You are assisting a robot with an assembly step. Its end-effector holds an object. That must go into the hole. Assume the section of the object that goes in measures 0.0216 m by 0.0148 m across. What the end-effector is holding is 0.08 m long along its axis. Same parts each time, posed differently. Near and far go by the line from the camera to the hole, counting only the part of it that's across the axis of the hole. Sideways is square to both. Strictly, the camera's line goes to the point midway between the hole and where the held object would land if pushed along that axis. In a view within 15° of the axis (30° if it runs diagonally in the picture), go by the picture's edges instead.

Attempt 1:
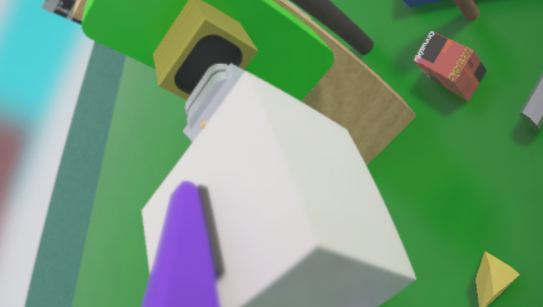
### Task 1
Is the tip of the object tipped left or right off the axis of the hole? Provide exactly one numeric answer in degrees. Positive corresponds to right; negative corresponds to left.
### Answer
0
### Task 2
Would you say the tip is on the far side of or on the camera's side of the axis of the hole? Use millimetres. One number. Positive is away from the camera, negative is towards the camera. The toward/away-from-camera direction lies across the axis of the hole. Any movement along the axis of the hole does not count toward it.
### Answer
+2.2
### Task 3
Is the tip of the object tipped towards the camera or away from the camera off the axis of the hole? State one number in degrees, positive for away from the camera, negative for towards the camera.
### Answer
0
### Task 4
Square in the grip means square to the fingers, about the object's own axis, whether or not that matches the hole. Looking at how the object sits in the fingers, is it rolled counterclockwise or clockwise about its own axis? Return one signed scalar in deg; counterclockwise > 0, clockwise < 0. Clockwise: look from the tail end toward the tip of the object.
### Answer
0
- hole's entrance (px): (208, 68)

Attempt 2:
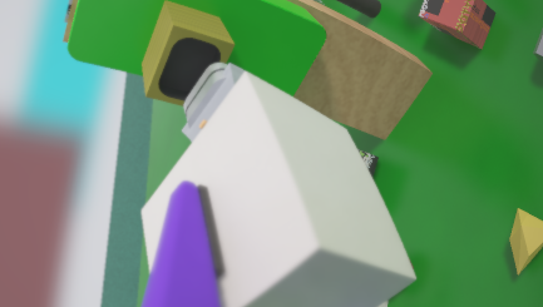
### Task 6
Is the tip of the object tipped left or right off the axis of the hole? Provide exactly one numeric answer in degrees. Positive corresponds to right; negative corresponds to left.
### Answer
0
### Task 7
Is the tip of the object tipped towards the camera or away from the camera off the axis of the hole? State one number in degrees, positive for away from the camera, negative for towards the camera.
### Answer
-1
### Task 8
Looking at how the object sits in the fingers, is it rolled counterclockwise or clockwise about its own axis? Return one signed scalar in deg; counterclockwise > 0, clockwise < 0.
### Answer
0
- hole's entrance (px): (189, 70)

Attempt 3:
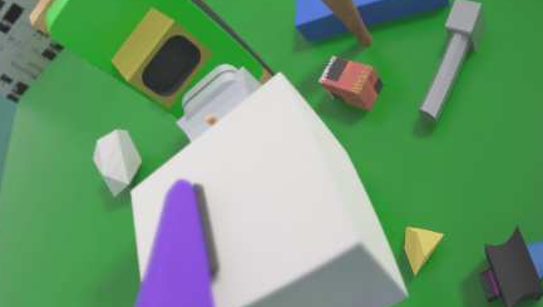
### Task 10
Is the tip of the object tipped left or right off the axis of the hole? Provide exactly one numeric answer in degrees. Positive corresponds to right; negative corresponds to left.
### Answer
+15
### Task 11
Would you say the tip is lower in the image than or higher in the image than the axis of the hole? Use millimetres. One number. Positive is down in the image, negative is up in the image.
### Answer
-2.6
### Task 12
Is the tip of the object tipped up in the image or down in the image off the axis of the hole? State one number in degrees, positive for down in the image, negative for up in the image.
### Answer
-8
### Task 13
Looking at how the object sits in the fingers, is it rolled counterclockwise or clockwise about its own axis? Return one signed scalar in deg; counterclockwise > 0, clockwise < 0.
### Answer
-16
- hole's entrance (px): (171, 66)

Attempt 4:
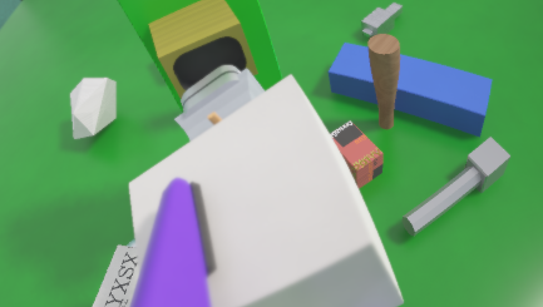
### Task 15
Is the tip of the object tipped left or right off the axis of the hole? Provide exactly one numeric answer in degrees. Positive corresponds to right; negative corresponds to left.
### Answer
+1
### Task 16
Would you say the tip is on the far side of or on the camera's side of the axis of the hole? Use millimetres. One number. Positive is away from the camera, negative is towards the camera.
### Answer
+2.1
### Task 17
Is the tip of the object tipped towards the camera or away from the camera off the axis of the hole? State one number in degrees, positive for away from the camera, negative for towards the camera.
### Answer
+5
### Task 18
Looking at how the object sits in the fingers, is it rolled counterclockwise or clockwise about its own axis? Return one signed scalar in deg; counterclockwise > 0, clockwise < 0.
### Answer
-21
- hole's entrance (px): (210, 65)

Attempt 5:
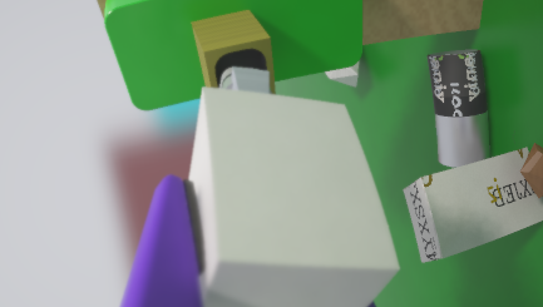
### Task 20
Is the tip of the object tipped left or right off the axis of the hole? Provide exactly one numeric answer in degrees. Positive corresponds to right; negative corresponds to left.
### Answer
+7
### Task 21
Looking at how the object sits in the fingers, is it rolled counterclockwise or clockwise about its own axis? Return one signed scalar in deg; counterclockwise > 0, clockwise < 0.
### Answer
+26
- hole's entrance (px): (243, 82)

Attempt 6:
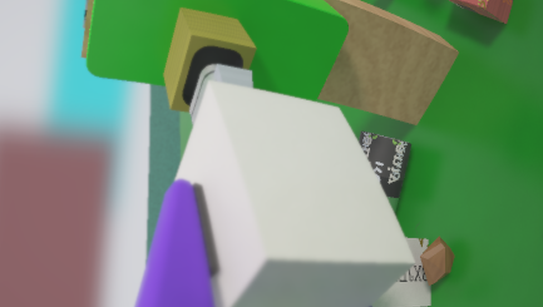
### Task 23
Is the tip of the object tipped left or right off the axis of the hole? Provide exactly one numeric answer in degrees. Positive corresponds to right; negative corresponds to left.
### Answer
0
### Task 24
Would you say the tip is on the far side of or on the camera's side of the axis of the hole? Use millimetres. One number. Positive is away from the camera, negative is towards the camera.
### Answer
+0.5
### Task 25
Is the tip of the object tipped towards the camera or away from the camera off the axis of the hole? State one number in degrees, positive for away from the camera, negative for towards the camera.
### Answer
0
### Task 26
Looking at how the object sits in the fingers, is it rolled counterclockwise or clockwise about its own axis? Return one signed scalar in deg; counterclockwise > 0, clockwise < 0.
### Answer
+16
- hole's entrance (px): (212, 79)

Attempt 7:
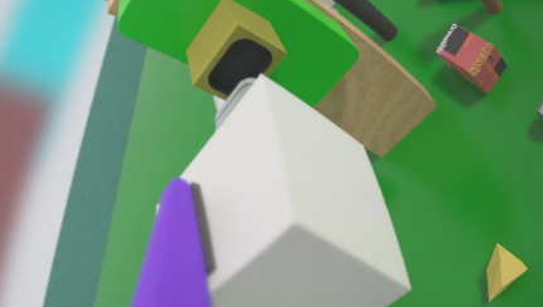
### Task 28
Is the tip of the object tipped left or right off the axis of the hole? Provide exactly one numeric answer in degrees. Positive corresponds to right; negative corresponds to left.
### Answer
+4
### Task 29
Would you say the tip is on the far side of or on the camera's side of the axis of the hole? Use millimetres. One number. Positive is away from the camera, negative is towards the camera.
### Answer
+2.1
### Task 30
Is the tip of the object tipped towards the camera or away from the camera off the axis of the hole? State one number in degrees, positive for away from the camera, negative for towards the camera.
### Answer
+11
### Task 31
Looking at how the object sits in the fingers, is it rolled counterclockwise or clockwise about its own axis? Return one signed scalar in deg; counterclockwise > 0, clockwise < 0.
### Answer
0
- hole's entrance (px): (240, 69)

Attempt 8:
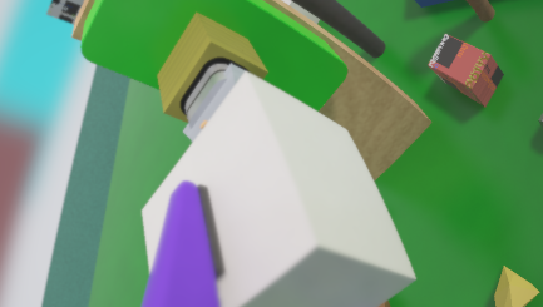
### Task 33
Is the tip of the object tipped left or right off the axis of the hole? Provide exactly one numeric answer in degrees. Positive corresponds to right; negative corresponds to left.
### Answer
0
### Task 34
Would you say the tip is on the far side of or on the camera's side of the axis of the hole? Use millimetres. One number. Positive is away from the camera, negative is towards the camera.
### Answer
0.0
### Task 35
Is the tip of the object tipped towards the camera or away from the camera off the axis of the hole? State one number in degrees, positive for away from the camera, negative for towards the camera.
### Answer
0
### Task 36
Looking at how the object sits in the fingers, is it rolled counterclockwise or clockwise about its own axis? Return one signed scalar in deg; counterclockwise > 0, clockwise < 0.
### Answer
0
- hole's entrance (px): (215, 92)
